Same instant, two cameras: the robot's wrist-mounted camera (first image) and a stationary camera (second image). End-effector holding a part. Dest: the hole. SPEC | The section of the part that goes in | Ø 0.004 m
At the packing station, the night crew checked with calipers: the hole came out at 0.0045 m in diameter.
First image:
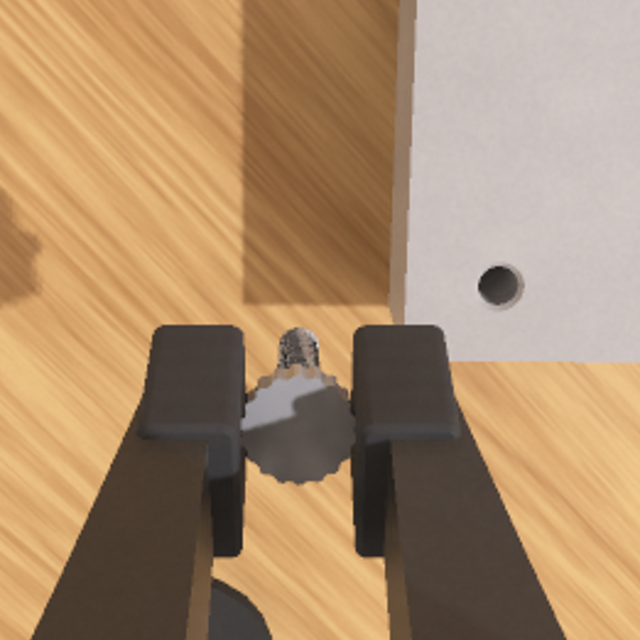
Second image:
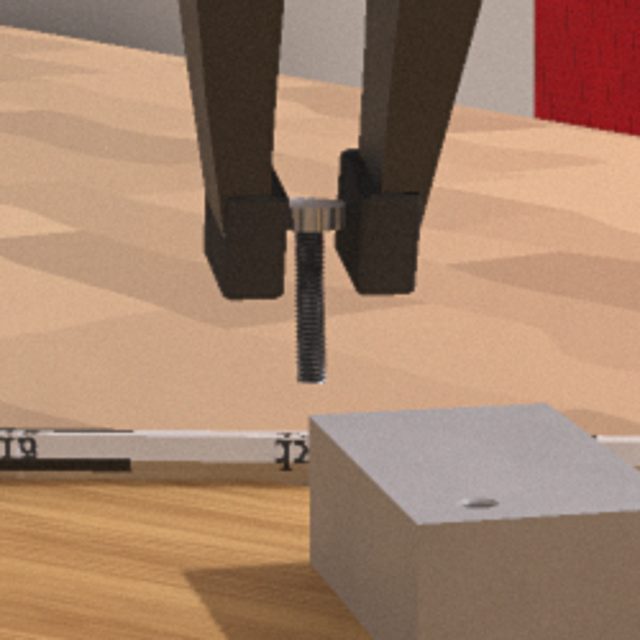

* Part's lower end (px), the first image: (298, 345)
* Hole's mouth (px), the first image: (498, 287)
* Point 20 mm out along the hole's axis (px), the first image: (530, 338)
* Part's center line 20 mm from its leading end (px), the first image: (298, 416)
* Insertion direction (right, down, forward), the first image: [0.00, -0.32, 0.95]
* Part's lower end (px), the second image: (311, 381)
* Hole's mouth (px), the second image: (477, 503)
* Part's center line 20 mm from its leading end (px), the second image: (309, 229)
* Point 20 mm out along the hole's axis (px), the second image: (477, 358)
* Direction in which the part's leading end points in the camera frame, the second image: [-0.05, 0.96, 0.29]
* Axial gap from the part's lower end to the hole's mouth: 18.2 mm
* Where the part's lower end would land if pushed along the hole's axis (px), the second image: (313, 516)
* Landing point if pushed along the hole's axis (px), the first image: (298, 297)

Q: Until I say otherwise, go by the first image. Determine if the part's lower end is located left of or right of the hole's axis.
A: Left

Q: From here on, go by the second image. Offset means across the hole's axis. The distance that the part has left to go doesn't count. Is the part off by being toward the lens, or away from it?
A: Toward the lens, 6.8 mm.
